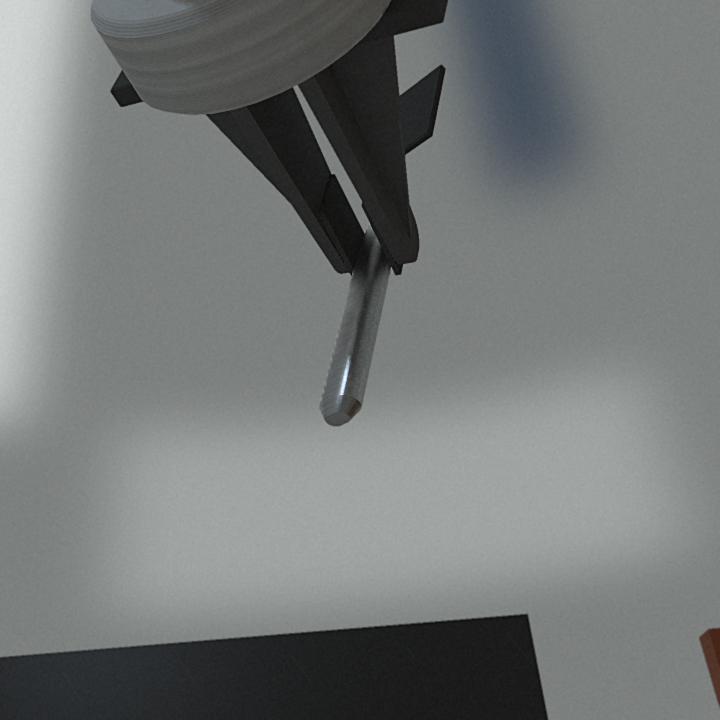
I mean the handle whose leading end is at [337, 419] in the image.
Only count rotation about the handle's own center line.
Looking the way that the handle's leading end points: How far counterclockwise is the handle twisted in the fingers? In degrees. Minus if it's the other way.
-24
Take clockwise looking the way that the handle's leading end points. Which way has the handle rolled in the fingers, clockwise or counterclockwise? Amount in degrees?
Clockwise, 24°
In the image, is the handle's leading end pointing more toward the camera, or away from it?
Toward
